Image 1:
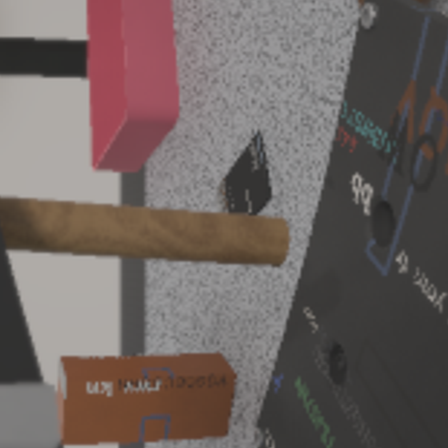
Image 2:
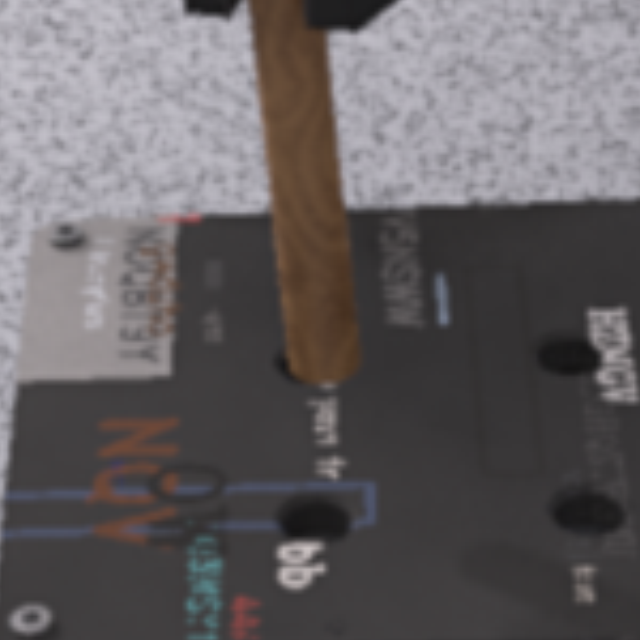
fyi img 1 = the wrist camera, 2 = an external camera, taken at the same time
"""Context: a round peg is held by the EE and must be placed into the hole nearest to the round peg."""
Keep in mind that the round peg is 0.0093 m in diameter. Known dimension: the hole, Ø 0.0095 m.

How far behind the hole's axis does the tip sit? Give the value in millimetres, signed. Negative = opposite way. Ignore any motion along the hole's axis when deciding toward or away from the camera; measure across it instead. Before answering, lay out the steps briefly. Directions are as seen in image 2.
Image 2: tip at [325, 362], hole at [317, 517]
Image 1: tip at [279, 241], hole at [379, 224]
Let g be the gap along the axis, d the offset away from image 2's camera, and s the offset to the right in image 2
s ≈ 2.0 mm
In image 2 it looks 20.2 mm out along the axis: 0.79 g + 0.62 d = 20.2
In image 1 it looks 18.7 mm out along the axis: 0.85 g - 0.46 d + 0.25 s = 18.7
Solving: g = 23.1 mm, d = 3.1 mm
Final answer: 3.1
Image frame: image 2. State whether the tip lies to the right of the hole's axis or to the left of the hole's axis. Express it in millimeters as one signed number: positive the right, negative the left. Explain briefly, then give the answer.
Tip at [325, 362], hole at [317, 517]
Gap along the axis ≈ 23.0 mm
Pushed straight in, it lands at [331, 502]
Its miss has a component of 15.2 px to the right
Scale that way ≈ 7.48 px/mm
Offset = 15.2 / 7.48 = 2.0 mm
Final answer: 2.0
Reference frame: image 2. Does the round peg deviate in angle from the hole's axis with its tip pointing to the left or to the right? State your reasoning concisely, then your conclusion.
Tip at [325, 362]
50 mm back along its center line: [289, 36]
If it were straight, that would be at [311, 29]
The difference has a component of 21.9 px to the left
At about 8.2 px/mm, that's 21.9 / 8.2 = 2.7 mm
Its rear end leans asin(2.7 / 50) = 3° that way, so its tip points to the right
Final answer: Right
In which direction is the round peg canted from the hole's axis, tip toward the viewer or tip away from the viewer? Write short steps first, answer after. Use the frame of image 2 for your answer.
If it were straight, the round peg would be seen about 55° from end-on
It's seen about 53° from end-on
Its rear end leans 55 - 53 = 2° toward the viewer, so its tip points away from the viewer
Final answer: Away
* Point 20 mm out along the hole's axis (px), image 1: [289, 223]
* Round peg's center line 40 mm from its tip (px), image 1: [66, 227]
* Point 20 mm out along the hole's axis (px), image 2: [311, 396]
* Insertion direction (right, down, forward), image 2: [0.08, 0.83, 0.56]
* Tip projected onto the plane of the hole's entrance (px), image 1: [383, 241]
